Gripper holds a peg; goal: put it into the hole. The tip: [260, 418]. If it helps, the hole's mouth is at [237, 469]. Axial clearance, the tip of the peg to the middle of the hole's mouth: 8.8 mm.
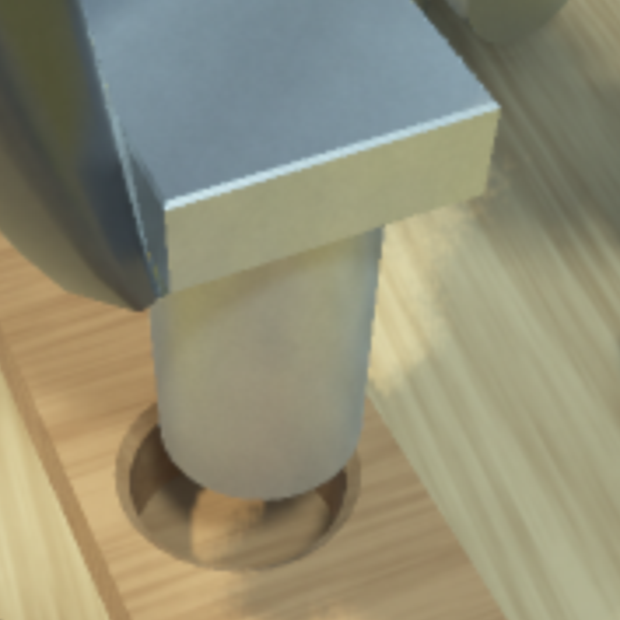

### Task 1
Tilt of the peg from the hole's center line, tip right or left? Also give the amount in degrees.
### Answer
right, 1°

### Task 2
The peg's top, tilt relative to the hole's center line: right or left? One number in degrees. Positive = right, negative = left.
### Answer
-1

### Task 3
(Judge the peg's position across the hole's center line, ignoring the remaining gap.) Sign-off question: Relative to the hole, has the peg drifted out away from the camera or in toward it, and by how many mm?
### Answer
Out away from the camera, 2.2 mm

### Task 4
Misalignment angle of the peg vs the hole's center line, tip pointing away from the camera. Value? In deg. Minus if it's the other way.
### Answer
0

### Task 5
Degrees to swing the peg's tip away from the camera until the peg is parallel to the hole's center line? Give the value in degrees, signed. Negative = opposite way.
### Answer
0
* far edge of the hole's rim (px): [240, 387]
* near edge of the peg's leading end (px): [258, 499]
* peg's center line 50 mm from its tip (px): [262, 106]
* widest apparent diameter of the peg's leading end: 202 px
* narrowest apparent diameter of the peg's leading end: 156 px
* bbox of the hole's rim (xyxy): [128, 386, 347, 560]
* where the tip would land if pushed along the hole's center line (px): [259, 458]
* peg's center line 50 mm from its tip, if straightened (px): [272, 105]
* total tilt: 1°
